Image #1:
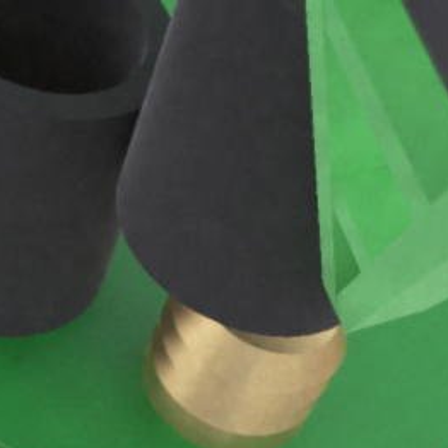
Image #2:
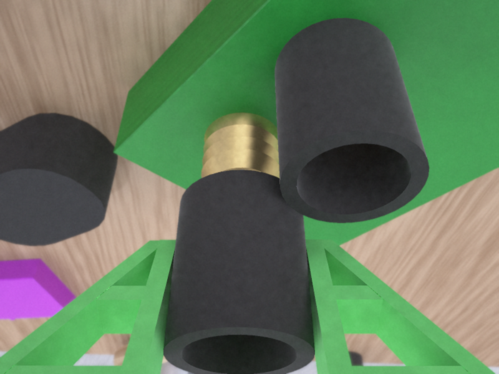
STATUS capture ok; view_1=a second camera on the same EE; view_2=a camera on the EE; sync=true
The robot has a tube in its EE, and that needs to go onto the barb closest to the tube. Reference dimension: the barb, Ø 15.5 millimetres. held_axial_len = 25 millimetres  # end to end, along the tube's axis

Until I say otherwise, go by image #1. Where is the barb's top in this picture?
(271, 294)

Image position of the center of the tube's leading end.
(249, 229)

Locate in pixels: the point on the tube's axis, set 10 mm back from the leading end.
(294, 131)

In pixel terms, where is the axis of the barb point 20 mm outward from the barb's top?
(364, 110)

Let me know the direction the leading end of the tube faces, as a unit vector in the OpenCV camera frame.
[-0.35, 0.50, 0.79]

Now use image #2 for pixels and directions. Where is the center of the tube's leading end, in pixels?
(241, 207)

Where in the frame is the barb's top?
(241, 188)

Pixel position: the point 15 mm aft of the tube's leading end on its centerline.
(240, 289)

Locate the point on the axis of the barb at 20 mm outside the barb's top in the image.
(240, 286)

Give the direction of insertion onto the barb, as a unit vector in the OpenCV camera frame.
[0.01, -0.78, 0.62]

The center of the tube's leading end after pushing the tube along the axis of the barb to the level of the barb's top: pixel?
(241, 172)

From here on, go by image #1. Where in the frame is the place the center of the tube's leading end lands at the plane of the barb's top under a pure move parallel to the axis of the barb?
(219, 295)

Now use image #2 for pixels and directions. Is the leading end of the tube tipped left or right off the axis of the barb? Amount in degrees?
0 degrees

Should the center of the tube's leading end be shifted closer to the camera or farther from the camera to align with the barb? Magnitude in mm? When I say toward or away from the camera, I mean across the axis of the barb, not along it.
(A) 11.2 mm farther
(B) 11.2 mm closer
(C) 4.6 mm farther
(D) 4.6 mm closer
C

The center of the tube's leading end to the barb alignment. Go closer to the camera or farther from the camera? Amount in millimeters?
4.6 mm farther

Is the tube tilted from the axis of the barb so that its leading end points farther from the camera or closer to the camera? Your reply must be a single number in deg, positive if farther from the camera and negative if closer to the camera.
0
